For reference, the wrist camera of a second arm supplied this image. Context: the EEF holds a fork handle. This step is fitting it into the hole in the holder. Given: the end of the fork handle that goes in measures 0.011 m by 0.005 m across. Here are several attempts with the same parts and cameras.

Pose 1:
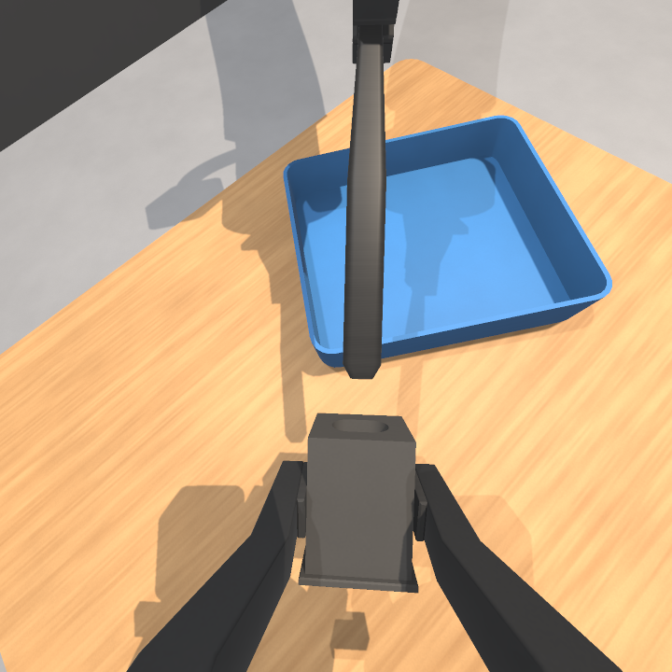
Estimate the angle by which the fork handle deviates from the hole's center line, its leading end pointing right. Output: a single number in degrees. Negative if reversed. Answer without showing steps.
0
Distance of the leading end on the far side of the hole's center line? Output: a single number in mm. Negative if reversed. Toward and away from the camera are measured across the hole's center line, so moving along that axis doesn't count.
0.0
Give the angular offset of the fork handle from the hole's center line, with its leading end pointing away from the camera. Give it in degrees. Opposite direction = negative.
0
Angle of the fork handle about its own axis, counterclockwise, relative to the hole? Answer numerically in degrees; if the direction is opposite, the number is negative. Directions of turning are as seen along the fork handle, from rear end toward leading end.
0
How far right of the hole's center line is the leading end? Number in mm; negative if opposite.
0.0
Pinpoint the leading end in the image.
(361, 378)
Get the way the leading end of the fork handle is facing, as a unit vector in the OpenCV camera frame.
[-0.02, 1.00, 0.04]
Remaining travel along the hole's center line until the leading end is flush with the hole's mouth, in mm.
13.8 mm

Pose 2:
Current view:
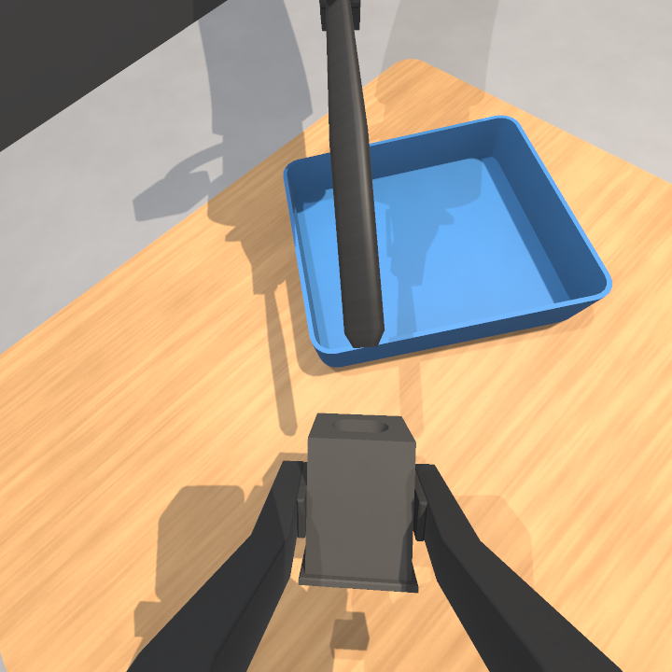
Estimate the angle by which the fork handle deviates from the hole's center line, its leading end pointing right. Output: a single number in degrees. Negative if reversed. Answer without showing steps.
6
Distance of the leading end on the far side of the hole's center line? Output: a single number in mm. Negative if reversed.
-8.6
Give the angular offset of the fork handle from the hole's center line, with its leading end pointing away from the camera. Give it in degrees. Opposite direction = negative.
-4
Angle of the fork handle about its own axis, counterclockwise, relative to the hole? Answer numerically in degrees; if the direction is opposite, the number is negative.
-28
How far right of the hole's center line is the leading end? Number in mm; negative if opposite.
0.8
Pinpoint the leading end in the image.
(365, 347)
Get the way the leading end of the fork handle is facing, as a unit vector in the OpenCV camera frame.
[0.08, 1.00, -0.03]
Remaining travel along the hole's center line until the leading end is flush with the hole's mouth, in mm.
23.4 mm

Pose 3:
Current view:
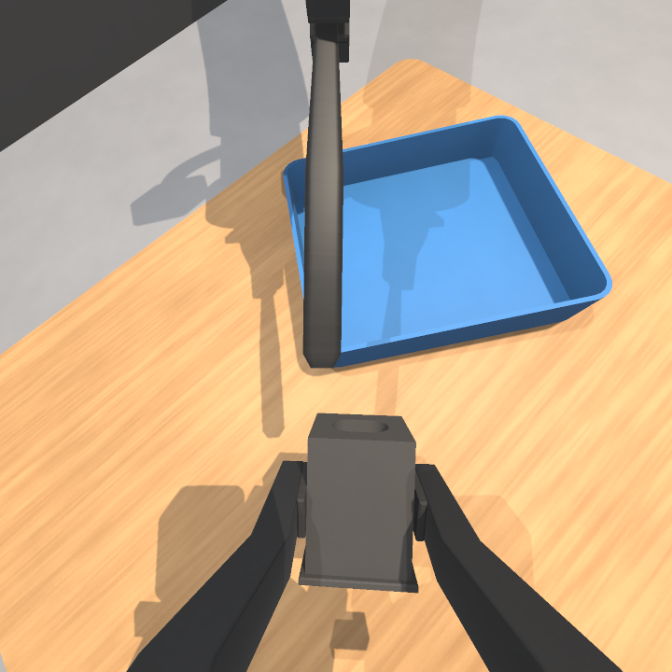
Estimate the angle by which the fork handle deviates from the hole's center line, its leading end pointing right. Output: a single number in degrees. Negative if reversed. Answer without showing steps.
1
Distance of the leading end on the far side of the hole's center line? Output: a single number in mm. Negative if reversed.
-0.3
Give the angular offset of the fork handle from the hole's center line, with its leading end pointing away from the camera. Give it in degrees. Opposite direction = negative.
-2
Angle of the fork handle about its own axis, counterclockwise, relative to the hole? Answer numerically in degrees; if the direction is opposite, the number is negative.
10
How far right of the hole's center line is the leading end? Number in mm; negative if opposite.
-11.5
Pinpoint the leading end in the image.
(321, 367)
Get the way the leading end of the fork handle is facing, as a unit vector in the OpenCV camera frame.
[-0.01, 1.00, 0.01]
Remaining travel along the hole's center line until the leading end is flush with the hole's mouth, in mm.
16.6 mm

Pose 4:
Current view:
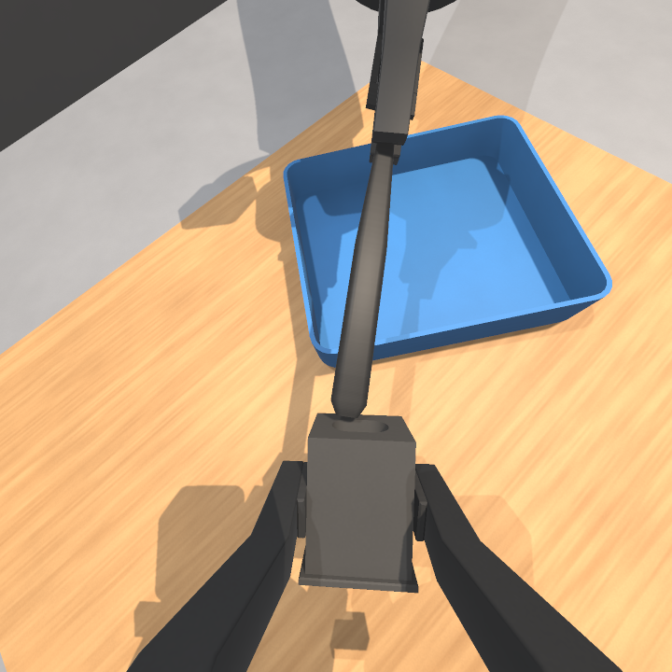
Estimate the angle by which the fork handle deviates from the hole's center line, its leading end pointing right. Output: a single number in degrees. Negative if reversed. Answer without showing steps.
-7
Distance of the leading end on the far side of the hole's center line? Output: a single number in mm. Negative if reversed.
2.2
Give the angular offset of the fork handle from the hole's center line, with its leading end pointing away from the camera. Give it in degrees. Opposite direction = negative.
-14
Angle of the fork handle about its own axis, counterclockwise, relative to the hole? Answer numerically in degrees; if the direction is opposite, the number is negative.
9
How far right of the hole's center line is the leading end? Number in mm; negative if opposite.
-4.0
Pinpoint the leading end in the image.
(346, 416)
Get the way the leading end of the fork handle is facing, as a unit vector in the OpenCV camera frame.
[-0.15, 0.97, -0.20]
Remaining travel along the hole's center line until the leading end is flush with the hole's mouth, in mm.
1.8 mm

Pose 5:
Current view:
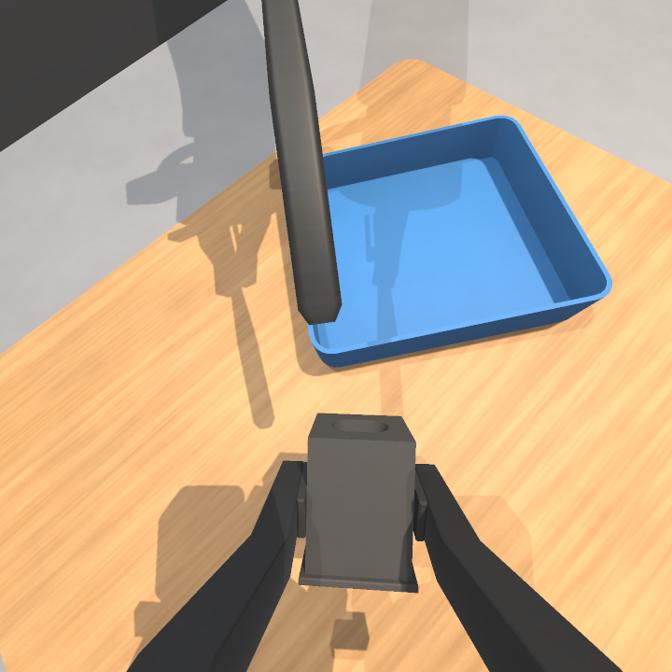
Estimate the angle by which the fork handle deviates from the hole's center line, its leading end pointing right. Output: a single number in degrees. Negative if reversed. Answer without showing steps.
9
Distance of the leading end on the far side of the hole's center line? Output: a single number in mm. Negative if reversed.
-11.5
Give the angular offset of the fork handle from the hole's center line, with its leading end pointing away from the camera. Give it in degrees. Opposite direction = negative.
0
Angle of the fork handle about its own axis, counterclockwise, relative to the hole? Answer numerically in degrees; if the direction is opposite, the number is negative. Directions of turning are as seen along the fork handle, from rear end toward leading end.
4
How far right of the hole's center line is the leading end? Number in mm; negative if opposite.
-10.8
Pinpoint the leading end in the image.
(322, 323)
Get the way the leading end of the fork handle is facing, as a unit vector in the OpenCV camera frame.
[0.13, 0.99, 0.04]
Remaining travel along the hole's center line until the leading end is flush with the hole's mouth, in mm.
29.3 mm

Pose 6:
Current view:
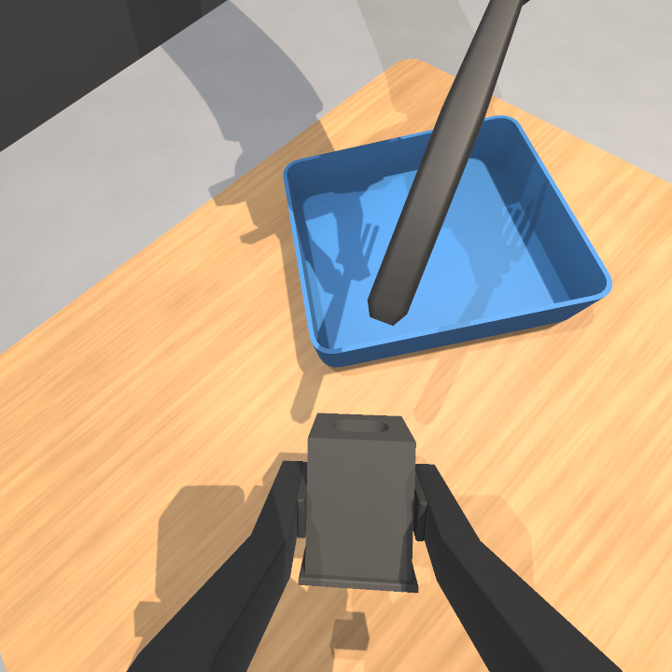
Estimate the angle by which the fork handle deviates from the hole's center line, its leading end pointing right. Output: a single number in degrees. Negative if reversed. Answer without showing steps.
-20
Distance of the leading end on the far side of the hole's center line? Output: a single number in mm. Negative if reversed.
-6.4
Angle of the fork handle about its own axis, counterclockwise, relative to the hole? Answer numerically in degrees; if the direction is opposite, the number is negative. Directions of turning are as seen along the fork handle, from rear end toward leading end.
-7
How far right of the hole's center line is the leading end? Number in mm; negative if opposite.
5.0
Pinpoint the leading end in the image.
(381, 321)
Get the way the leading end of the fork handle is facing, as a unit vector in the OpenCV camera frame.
[-0.36, 0.93, 0.05]
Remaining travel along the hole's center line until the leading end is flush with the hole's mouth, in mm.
30.3 mm

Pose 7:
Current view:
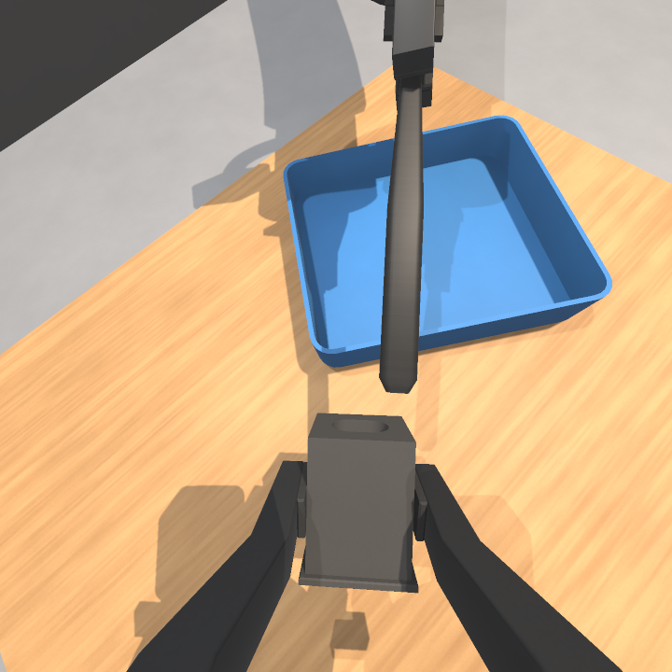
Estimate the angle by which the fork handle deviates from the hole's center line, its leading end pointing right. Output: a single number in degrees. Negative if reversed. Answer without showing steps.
-1
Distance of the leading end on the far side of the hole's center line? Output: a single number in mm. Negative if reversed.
2.3
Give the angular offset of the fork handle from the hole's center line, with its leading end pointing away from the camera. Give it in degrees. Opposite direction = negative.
-6
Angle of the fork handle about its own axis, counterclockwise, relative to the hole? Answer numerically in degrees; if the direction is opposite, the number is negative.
0
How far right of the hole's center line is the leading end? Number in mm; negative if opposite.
10.4
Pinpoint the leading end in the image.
(397, 392)
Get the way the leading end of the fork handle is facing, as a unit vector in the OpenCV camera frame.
[-0.06, 1.00, -0.07]
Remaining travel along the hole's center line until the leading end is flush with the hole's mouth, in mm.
9.7 mm
